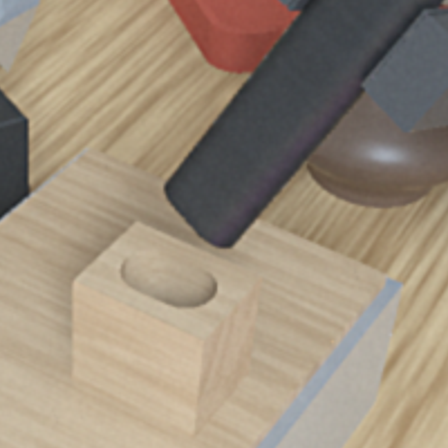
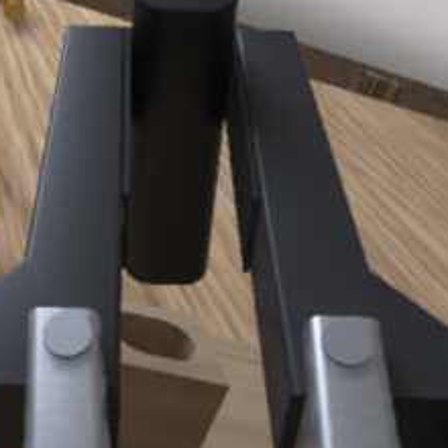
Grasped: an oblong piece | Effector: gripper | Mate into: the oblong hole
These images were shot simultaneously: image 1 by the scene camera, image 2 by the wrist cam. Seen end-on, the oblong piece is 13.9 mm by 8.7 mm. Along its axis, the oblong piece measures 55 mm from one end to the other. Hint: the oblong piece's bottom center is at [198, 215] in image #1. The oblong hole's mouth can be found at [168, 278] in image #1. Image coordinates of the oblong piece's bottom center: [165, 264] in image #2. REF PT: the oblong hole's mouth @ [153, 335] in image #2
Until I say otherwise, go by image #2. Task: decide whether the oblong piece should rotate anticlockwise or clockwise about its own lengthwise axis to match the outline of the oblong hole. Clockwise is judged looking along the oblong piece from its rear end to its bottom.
Anticlockwise

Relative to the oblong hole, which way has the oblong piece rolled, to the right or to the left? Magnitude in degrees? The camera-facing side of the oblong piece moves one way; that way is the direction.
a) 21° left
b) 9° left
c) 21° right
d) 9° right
b

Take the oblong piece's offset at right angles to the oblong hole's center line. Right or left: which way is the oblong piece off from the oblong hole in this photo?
It's off to the left.

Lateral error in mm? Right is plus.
-3.2 mm

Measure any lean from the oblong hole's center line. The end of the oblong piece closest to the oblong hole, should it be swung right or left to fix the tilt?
It should be swung left.

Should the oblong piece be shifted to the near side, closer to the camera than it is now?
No

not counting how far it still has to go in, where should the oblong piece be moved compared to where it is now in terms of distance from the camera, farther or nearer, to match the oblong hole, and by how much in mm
farther, 2.3 mm

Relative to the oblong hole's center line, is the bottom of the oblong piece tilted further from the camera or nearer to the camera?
Further

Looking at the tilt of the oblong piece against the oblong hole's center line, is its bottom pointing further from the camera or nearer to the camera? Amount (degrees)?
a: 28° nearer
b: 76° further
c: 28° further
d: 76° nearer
c
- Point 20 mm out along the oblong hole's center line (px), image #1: [176, 173]
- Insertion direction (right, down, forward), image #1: [-0.08, 0.71, 0.70]
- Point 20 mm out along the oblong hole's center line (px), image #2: [199, 235]
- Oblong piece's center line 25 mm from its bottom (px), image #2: [173, 156]
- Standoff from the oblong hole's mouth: 13.8 mm
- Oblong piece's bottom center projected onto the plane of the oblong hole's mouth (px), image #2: [134, 333]
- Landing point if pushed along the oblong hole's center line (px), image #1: [192, 286]

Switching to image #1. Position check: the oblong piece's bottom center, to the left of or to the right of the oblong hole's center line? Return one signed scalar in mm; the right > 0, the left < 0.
3.7

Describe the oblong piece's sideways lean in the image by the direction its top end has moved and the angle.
Right, 30°

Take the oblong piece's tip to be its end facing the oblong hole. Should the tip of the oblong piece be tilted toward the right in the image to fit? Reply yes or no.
yes
